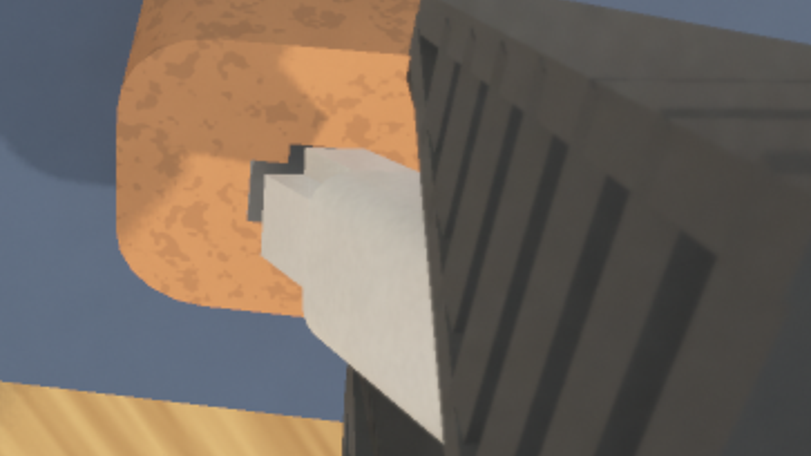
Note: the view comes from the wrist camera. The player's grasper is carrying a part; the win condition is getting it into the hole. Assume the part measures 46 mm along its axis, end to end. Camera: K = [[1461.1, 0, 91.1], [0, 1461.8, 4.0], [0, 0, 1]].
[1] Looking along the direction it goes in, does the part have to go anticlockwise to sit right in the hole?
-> Yes

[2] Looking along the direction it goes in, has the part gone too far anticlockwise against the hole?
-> No

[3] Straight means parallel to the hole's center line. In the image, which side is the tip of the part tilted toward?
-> Left

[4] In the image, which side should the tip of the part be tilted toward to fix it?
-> Right

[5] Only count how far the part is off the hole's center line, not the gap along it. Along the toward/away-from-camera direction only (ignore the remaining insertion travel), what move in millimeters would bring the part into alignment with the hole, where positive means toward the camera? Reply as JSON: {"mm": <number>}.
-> {"mm": -6.6}

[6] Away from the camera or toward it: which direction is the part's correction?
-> Away from the camera.

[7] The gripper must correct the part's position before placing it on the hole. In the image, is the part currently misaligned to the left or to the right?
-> To the right

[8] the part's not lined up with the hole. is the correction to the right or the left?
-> to the left

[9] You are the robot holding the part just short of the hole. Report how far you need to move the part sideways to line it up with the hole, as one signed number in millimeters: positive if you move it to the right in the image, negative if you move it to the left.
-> -1.3 mm

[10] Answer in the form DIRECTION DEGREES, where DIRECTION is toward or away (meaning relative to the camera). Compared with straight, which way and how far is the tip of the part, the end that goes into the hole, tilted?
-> away 29
